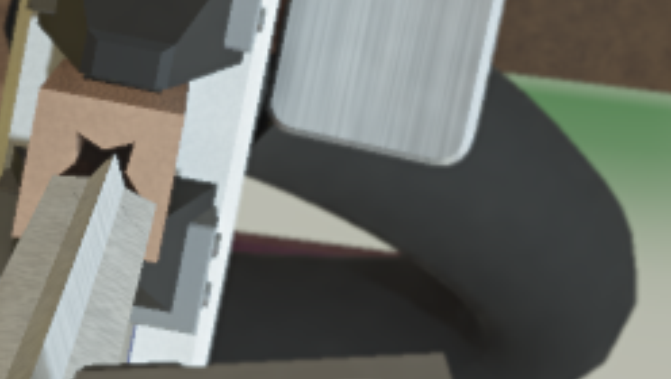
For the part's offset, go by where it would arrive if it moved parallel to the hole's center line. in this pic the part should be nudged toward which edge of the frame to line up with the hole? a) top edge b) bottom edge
b
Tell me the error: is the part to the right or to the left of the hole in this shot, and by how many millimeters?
To the right, 2.3 millimeters
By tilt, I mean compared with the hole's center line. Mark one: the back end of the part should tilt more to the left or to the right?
right
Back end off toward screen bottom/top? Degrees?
Toward screen bottom, 4°
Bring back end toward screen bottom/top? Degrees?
Toward screen top, 4°
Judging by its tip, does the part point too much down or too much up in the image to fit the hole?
up
